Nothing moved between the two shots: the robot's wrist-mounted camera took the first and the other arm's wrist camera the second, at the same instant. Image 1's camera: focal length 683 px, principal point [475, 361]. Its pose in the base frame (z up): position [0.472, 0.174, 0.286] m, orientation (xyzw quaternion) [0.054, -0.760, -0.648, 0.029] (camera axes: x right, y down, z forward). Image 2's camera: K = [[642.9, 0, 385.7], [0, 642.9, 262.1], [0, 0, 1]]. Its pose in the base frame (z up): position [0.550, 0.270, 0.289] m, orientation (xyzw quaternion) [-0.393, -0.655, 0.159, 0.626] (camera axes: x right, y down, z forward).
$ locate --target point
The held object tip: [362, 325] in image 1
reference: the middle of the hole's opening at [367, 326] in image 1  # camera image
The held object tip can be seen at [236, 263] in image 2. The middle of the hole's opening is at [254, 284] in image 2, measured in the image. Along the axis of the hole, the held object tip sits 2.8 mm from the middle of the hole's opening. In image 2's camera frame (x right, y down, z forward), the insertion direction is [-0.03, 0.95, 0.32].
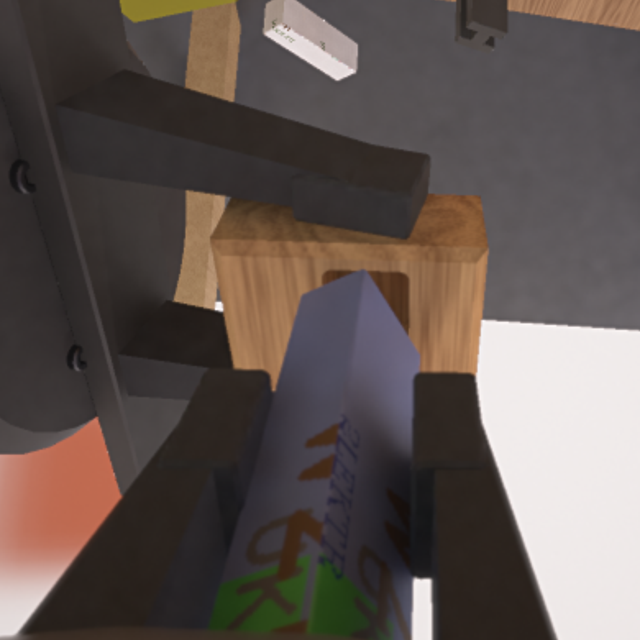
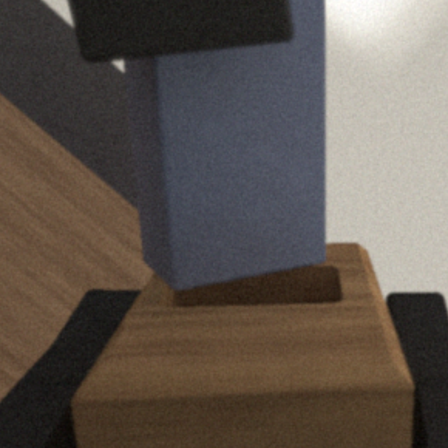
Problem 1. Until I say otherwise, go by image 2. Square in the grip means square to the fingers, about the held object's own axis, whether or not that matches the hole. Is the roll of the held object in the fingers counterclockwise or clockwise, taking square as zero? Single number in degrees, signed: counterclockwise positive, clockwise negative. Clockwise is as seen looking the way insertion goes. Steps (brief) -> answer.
Across its tip, its midline runs from [160, 276] to [302, 251]
Square in the fingers, that would run from [158, 264] to [311, 262]
So it's rolled about 28° counterclockwise
Answer: 28
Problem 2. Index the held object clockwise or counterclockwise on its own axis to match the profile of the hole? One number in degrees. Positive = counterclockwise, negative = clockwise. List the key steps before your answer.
Across its tip, its midline runs from [160, 276] to [302, 251]
Matched to the hole, that would run from [158, 264] to [311, 262]
So it's rolled about 28° counterclockwise
Answer: -28
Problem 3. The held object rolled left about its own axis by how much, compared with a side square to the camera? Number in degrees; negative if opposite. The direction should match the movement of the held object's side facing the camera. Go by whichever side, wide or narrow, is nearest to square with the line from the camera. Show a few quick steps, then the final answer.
Across its tip, its midline runs from [160, 276] to [302, 251]
Square to the camera, that would run from [157, 267] to [310, 259]
So it's rolled about 22° right
Answer: -22
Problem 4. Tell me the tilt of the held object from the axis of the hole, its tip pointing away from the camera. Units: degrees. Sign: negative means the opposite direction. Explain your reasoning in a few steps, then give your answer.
If it were straight, the held object would be seen about 72° from end-on
It's seen about 71° from end-on
Its tail end leans 72 - 71 = 1° towards the camera, so its tip points away from the camera
Answer: 1
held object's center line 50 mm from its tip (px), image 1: [321, 622]
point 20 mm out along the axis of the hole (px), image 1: [358, 410]
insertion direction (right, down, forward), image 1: [-0.06, -0.62, 0.78]
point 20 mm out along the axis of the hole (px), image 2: [247, 112]
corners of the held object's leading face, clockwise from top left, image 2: [147, 263], [283, 241], [323, 263], [175, 291]
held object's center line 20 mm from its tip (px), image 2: [227, 85]
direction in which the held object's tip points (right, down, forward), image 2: [-0.03, 0.94, 0.33]
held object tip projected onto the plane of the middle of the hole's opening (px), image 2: [237, 286]
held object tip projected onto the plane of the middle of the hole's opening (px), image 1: [364, 315]
